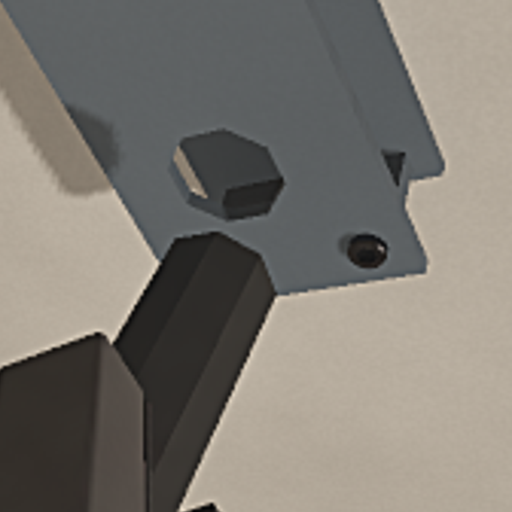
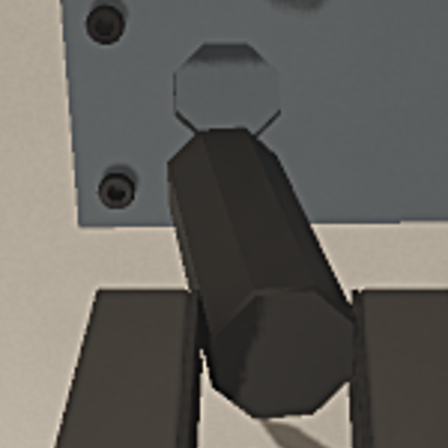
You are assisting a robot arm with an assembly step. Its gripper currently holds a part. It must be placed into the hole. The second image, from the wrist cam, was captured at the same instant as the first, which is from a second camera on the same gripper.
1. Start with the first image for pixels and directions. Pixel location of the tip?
(217, 280)
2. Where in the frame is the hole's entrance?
(225, 176)
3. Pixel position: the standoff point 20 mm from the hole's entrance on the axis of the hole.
(185, 291)
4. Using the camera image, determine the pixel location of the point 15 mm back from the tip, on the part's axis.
(174, 363)
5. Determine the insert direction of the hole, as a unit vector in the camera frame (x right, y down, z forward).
[0.27, -0.70, 0.66]
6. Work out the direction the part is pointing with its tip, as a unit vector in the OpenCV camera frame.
[0.35, -0.57, 0.74]
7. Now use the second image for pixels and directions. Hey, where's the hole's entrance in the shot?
(226, 94)
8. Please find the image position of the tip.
(222, 178)
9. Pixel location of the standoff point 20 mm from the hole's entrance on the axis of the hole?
(220, 150)
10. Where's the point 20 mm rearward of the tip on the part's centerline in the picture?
(248, 252)
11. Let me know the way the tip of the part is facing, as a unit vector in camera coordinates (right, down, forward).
[-0.17, -0.36, 0.92]
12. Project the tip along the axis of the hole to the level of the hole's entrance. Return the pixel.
(228, 123)
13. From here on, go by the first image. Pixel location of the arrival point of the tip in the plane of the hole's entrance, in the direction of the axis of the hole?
(254, 170)
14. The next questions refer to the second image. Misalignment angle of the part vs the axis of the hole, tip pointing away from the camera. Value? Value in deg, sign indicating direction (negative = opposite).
1.2
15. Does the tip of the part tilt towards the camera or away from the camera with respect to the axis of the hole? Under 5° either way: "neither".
neither
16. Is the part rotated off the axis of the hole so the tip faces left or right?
Left
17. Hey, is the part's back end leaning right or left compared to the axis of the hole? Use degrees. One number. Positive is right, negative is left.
9.7
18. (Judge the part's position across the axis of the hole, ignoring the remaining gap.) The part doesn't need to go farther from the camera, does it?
No, it doesn't.
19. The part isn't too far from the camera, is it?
Yes, it is.
